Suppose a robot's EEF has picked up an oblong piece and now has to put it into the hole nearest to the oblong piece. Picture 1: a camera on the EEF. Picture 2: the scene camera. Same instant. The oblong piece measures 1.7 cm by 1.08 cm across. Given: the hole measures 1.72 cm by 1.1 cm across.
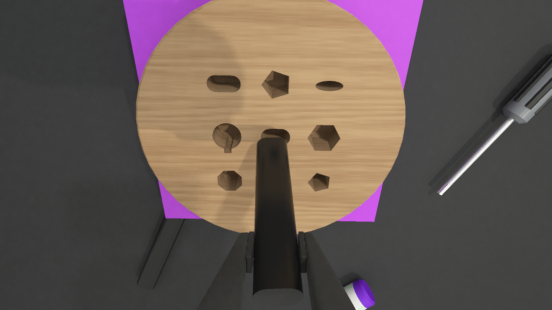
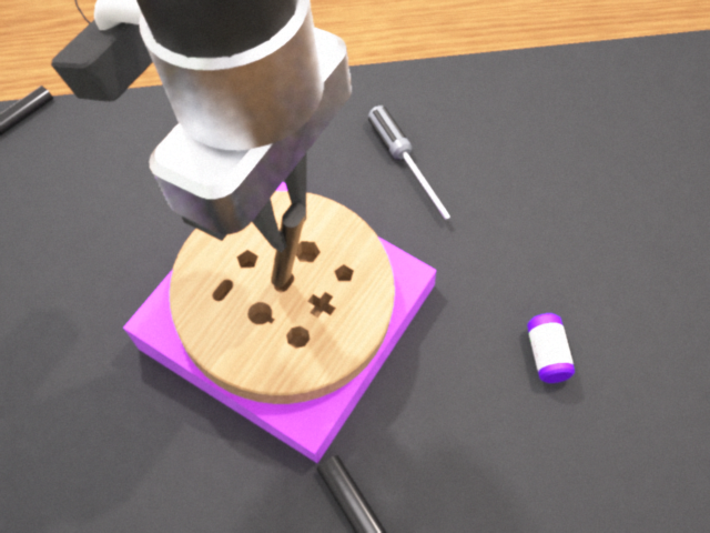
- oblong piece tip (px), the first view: (271, 145)
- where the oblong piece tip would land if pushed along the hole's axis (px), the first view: (272, 136)
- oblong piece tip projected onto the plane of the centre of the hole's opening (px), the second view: (281, 283)
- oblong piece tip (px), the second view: (281, 276)
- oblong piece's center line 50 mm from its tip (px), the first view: (274, 212)
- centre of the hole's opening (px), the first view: (275, 137)
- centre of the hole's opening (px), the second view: (284, 281)

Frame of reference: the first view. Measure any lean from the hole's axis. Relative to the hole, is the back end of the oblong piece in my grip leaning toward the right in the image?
Yes

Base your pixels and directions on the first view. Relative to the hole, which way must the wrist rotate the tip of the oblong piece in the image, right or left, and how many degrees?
Right, 2 degrees
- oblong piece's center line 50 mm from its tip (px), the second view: (287, 244)

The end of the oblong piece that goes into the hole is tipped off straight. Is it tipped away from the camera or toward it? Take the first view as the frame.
toward

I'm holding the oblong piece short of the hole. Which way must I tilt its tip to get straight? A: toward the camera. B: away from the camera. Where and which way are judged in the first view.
B
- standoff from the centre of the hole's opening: 11.6 mm
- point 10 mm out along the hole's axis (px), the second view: (283, 275)
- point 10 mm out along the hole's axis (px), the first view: (275, 145)

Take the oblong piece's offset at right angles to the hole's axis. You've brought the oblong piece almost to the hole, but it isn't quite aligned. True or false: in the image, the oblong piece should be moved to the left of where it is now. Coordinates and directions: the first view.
False

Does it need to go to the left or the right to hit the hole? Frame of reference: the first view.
right

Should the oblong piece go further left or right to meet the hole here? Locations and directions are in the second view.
right
